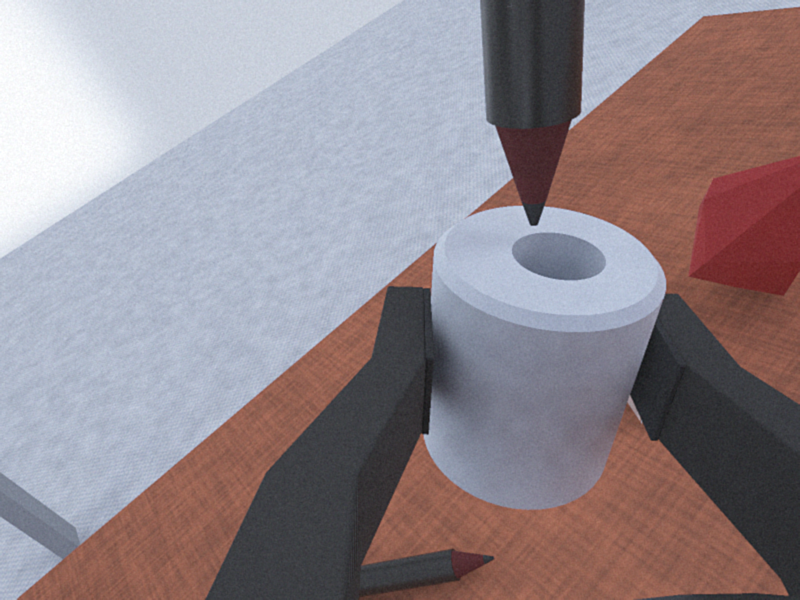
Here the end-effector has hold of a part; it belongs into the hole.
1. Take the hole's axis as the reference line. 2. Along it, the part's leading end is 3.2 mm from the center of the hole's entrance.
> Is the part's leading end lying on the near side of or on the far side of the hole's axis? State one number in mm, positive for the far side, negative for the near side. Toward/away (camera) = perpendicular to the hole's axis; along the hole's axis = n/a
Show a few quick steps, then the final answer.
Leading end at [534, 224], hole at [558, 254]
Gap along the axis ≈ 3.2 mm
Pushed straight in, it lands at [531, 239]
Its miss has a component of 11.0 px to the far side
Scale that way ≈ 2.64 px/mm
Offset = 11.0 / 2.64 = 4.2 mm
Final answer: 4.2
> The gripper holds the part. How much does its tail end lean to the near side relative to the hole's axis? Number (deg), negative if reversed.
-1
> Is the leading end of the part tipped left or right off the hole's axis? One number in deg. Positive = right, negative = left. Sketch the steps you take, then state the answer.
Leading end at [534, 224]
30 mm back along its center line: [532, 53]
If it were straight, that would be at [563, 54]
The difference has a component of 31.1 px left
At about 6.44 px/mm, that's 31.1 / 6.44 = 4.8 mm
Its tail end leans asin(4.8 / 30) = 9° that way, so its leading end points right
Final answer: 9
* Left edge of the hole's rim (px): [512, 247]
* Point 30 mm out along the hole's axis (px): [593, 86]
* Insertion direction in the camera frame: [-0.02, 0.81, 0.58]
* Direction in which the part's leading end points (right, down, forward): [0.13, 0.84, 0.53]
